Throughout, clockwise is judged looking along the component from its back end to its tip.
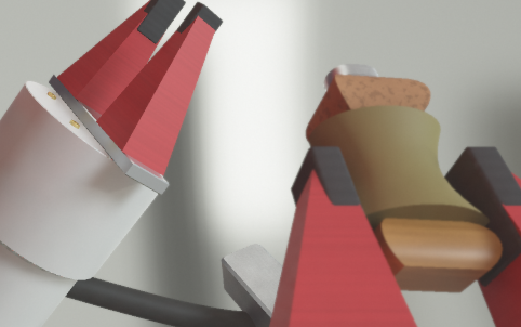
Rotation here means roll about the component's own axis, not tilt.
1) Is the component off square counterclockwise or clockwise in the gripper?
clockwise
